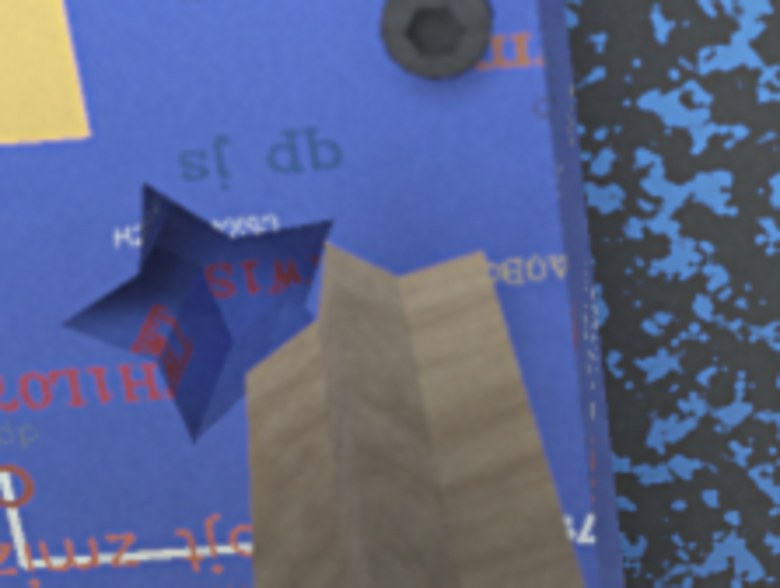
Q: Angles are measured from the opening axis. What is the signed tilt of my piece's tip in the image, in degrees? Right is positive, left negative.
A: -15°
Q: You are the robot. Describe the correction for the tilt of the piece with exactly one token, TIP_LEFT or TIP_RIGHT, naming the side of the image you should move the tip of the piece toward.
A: TIP_RIGHT
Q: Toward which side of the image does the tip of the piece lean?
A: Left
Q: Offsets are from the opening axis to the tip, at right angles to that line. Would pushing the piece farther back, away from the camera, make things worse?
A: No
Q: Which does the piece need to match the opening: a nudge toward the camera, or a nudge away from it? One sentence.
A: It needs a nudge away from the camera.
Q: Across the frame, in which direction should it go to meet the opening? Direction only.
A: left
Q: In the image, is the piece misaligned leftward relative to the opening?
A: No
